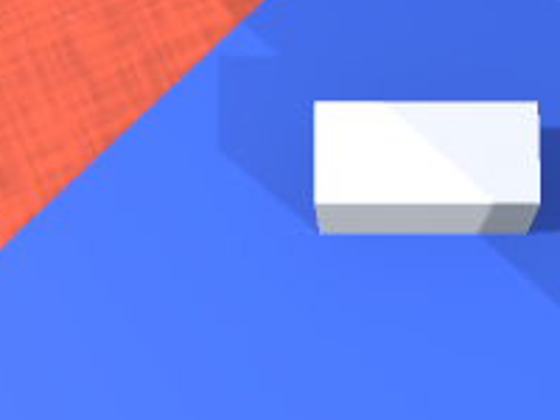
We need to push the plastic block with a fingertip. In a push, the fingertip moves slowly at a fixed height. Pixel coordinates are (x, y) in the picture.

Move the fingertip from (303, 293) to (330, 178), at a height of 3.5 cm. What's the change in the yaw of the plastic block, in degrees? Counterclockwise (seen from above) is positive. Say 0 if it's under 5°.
-22
